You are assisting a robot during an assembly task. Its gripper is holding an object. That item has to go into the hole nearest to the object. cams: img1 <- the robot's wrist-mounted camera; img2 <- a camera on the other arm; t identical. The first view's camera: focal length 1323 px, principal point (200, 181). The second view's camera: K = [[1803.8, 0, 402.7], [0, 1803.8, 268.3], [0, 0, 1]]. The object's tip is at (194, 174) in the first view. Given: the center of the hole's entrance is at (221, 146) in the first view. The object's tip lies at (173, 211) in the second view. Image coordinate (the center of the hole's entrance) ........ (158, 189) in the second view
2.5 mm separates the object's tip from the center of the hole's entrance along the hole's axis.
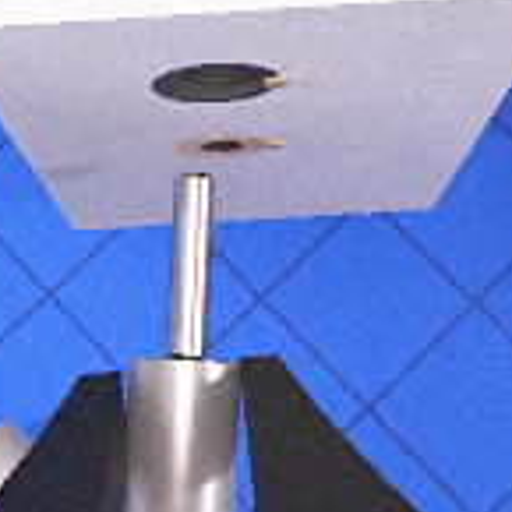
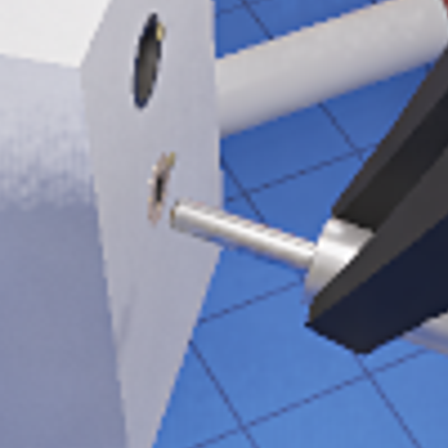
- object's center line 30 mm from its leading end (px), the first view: (179, 486)
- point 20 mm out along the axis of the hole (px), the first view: (233, 351)
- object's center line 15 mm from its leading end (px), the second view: (293, 253)
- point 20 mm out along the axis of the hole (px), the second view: (323, 217)
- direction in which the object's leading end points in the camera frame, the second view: [-0.94, -0.33, 0.07]
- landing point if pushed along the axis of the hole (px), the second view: (152, 208)
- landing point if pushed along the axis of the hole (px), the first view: (193, 148)
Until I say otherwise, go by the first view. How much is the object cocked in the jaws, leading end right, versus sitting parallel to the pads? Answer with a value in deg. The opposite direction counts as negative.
+9
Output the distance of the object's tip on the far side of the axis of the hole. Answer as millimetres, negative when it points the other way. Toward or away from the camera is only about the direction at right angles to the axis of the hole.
0
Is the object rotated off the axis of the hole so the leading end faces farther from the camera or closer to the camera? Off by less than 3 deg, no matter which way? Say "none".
closer
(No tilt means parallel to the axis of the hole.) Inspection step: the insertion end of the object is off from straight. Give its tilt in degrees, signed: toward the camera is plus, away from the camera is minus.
7°
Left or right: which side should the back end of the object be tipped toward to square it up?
Right
